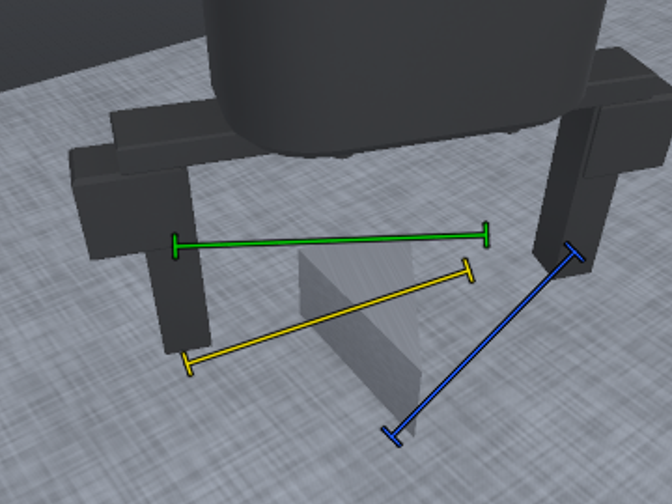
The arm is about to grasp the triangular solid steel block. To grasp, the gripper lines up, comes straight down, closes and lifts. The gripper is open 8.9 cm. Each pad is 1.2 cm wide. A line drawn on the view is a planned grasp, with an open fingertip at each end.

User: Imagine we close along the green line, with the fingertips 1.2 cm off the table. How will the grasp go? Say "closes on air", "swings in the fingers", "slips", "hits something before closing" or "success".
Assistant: closes on air
